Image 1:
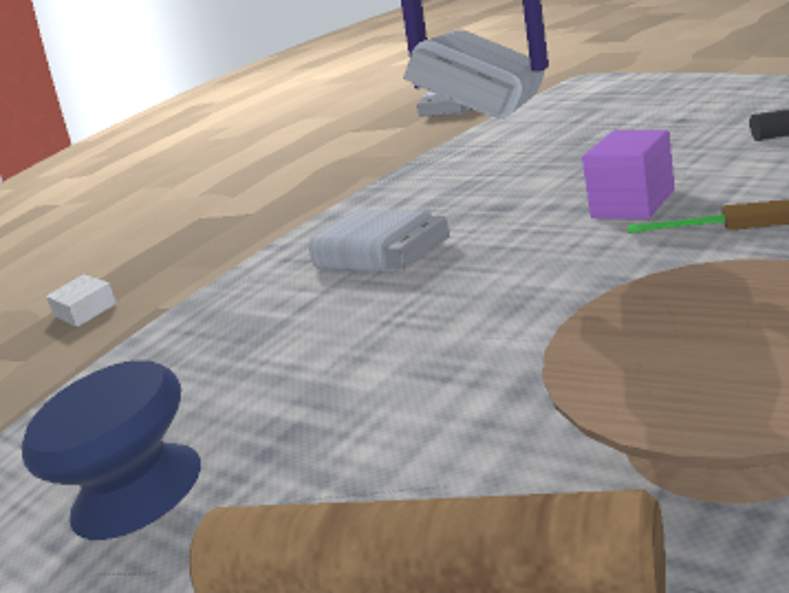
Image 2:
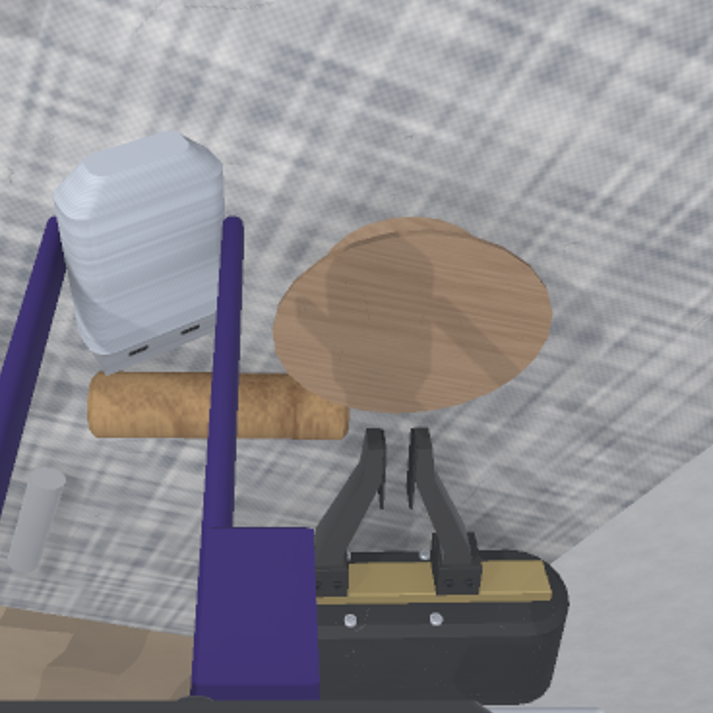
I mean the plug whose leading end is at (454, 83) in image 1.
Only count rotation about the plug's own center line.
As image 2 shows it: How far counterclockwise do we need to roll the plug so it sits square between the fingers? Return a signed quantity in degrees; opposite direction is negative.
-31
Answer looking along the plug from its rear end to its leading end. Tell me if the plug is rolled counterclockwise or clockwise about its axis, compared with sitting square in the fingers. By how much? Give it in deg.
counterclockwise, 31 degrees
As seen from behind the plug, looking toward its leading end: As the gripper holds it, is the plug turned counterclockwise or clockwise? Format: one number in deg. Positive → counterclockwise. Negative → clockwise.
31
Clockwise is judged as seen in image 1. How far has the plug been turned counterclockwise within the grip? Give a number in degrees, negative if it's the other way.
-31
